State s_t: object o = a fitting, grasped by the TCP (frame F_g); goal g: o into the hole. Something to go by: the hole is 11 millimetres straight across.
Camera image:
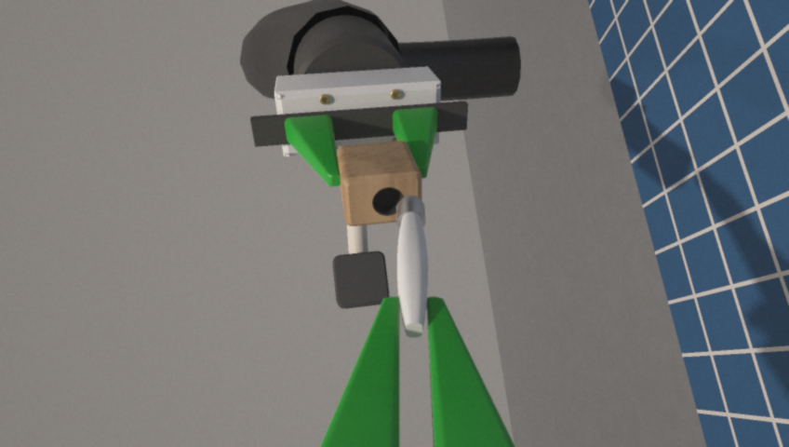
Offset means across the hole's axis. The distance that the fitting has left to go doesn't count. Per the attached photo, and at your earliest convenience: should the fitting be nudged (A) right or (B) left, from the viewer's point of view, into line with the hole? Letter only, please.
B
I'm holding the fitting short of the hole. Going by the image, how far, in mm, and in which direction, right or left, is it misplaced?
7 mm, right
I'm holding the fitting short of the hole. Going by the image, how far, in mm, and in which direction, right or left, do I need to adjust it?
7 mm, left
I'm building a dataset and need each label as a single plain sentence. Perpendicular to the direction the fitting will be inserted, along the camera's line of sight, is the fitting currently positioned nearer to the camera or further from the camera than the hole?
It is positioned nearer to the camera.
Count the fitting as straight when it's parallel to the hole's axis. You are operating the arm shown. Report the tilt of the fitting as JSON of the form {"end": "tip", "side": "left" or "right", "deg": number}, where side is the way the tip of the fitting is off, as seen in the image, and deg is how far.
{"end": "tip", "side": "right", "deg": 12}
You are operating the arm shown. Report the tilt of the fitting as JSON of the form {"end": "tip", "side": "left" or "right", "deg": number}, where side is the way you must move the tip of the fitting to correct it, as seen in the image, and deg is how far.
{"end": "tip", "side": "left", "deg": 12}
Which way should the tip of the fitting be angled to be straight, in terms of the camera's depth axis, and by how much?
Away from the camera, 9°
